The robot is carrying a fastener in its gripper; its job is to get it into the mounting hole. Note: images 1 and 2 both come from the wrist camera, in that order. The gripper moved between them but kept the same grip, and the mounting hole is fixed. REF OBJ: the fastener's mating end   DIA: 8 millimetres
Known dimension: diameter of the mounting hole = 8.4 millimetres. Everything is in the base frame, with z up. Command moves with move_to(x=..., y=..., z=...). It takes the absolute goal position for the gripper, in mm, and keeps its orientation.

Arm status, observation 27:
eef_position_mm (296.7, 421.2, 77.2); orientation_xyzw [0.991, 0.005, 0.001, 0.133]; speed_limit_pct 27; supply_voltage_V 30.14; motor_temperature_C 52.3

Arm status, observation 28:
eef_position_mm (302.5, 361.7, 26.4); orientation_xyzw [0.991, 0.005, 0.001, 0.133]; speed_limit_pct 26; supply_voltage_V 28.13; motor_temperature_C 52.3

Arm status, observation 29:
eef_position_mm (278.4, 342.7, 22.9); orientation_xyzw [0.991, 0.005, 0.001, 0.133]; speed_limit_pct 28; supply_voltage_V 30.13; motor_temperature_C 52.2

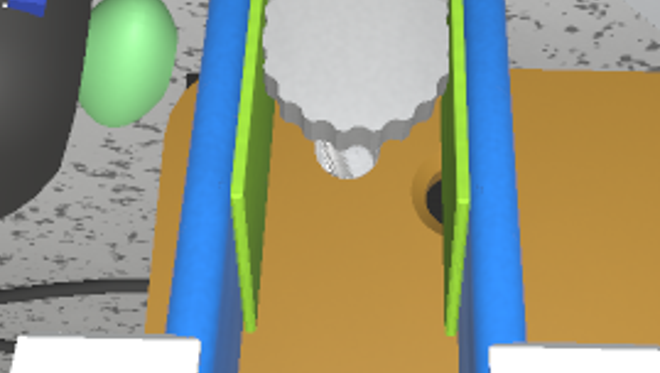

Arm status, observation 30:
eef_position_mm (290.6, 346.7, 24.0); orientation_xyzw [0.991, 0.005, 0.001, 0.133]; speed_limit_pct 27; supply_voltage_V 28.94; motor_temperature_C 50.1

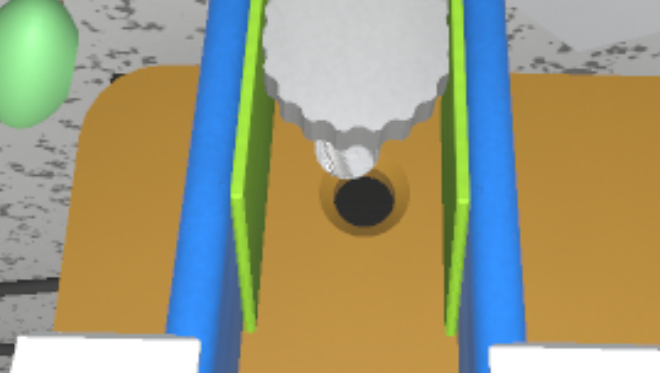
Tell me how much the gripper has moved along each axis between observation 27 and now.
(-6.1, -74.5, -53.2)
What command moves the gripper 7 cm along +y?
move_to(x=290.6, y=416.7, z=24.0)
